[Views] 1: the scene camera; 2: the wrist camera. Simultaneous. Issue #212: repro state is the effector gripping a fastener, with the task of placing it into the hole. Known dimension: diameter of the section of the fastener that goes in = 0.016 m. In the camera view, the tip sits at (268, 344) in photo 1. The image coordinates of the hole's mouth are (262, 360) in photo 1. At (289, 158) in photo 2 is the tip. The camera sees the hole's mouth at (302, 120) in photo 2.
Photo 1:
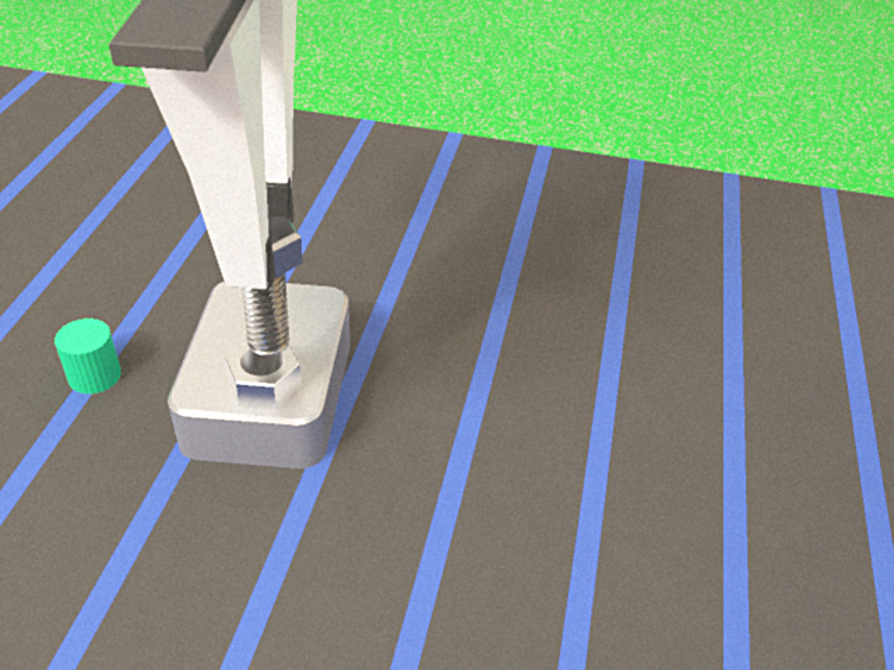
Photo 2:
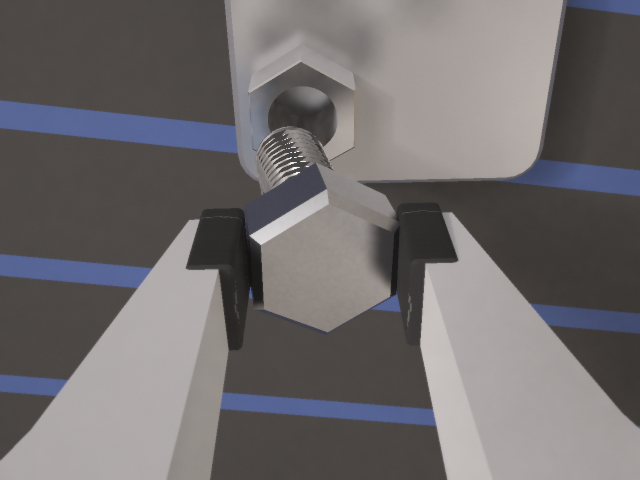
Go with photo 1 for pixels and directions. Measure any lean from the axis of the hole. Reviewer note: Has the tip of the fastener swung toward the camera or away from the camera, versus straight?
The tip has swung 8.9° toward the camera.

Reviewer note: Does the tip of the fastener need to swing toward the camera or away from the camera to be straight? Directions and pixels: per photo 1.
The tip needs to swing 8.9° away from the camera.

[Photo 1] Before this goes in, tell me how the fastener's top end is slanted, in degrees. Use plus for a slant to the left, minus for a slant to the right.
-2.5°

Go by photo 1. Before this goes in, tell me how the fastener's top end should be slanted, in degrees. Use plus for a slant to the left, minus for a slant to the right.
+2.5°

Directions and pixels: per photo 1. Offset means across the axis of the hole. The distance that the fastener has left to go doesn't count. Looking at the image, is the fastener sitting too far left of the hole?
No

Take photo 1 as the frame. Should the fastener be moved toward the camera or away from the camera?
away from the camera

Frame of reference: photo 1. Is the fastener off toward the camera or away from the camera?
toward the camera
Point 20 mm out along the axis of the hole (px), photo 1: (256, 322)
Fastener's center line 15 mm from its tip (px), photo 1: (266, 310)
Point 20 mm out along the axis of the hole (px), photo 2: (301, 154)
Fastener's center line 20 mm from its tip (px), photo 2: (302, 196)
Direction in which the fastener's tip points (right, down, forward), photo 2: [-0.17, -0.50, 0.85]
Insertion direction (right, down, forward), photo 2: [-0.01, -0.51, 0.86]
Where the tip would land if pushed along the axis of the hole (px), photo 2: (290, 137)
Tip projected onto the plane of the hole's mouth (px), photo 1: (271, 367)
